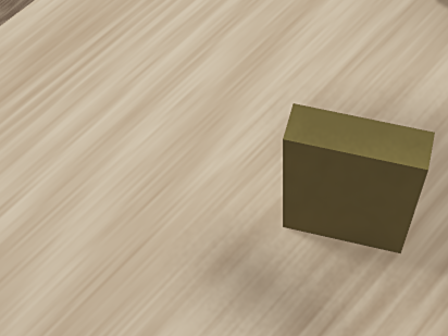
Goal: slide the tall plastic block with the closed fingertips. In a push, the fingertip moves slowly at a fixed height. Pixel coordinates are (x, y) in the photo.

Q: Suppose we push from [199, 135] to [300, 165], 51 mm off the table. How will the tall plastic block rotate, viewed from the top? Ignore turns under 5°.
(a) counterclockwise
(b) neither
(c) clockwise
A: b
